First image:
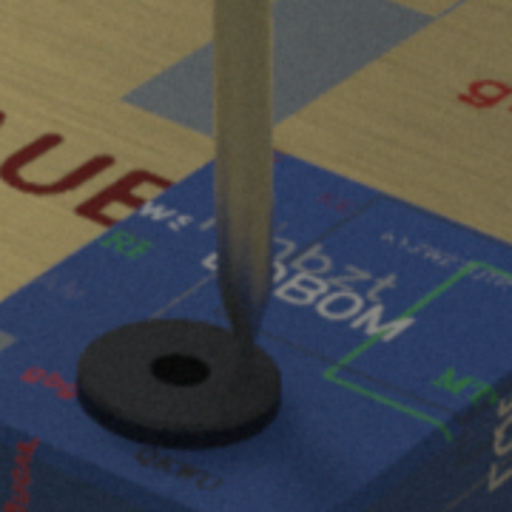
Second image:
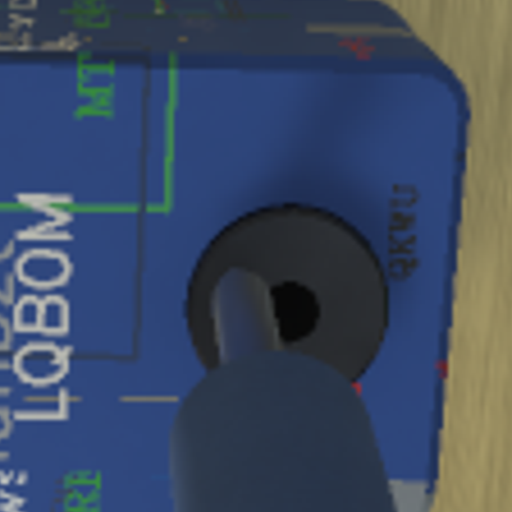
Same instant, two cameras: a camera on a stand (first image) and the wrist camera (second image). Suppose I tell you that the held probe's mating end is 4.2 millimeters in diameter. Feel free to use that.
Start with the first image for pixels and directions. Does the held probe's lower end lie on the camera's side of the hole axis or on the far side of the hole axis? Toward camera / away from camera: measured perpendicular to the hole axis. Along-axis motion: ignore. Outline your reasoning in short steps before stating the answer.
The first image: tip at (246, 359), hole at (179, 370)
The second image: tip at (235, 270), hole at (288, 312)
Let g be the gap along the axis, d the offset away from the first image's camera, and s the offset to the right in the first image
s ≈ 4.7 mm
In the first image it looks 1.2 mm out along the axis: 0.85 g + 0.53 d = 1.2
In the second image it looks -2.7 mm across the axis (right is positive): -0.99 d - 0.14 s = -2.7
Solving: g = 0.1 mm, d = 2.1 mm
So: Far side
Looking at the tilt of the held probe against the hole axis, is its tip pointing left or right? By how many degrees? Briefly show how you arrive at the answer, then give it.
Tip at (246, 359)
20 mm back along its center line: (243, 113)
If it were straight, that would be at (269, 120)
The difference has a component of 26.6 px left
At about 14.13 px/mm, that's 26.6 / 14.13 = 1.9 mm
Its back end leans asin(1.9 / 20) = 5° that way, so its tip points right
So: 5° right
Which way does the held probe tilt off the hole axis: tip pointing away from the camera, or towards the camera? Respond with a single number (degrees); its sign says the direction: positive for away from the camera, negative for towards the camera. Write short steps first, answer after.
If it were straight, the held probe would be seen about 58° from end-on
It's seen about 61° from end-on
Its back end leans 61 - 58 = 3° away from the camera, so its tip points towards the camera
So: -3
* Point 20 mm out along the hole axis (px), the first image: (201, 130)
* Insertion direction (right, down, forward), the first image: [-0.06, 0.85, 0.53]
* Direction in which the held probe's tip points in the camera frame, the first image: [0.03, 0.88, 0.48]
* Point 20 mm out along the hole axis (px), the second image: (314, 383)
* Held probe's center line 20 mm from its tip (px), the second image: (254, 369)
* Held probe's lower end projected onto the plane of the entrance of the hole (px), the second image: (234, 270)
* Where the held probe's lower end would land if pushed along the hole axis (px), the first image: (246, 361)
